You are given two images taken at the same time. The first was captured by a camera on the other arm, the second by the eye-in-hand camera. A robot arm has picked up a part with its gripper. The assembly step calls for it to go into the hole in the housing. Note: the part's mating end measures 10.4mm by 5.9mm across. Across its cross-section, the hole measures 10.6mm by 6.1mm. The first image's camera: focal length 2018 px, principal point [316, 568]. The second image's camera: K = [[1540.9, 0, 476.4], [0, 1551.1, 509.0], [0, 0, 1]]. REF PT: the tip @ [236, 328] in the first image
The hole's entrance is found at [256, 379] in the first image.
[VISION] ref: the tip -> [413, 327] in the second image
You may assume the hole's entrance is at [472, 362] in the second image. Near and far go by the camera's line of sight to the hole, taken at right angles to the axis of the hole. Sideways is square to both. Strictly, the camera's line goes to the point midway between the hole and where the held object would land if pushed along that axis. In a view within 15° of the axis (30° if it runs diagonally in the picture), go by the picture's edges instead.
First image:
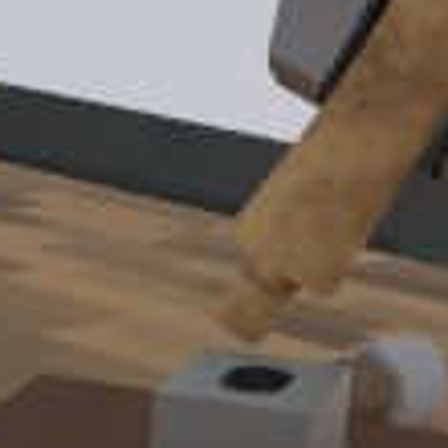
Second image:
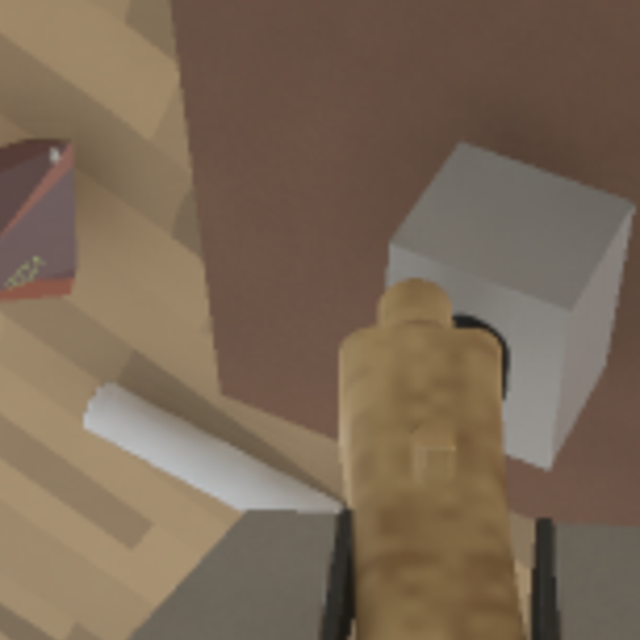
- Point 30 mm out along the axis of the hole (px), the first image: [281, 86]
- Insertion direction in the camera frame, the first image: [-0.09, 0.93, 0.34]
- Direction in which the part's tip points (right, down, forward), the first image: [-0.57, 0.79, 0.23]
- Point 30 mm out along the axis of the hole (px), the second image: [304, 634]
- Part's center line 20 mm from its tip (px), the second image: [425, 501]
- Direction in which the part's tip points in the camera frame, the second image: [-0.07, -0.71, 0.70]
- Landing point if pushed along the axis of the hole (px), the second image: [432, 298]
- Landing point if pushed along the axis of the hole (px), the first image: [234, 361]

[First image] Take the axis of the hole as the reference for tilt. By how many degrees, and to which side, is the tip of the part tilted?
30° to the left

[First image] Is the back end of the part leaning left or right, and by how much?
Right, 30°

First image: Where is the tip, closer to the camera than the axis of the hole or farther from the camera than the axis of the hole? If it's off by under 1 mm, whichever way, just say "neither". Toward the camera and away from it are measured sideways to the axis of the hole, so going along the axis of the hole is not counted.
Farther

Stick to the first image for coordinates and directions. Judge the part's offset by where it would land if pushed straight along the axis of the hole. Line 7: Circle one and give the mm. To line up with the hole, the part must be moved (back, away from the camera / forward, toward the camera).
Forward, toward the camera, 7 mm

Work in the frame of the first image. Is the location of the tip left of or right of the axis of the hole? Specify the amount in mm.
3 mm left

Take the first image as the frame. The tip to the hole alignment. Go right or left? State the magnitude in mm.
3 mm right

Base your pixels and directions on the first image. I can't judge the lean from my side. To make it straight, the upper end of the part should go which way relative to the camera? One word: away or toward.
toward

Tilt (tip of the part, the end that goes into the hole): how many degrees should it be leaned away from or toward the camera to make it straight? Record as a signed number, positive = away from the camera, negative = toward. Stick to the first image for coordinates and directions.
3°

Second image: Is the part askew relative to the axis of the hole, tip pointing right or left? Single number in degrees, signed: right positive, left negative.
-23

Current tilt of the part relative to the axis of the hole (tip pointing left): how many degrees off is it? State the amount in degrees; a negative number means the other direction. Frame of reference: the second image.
+23
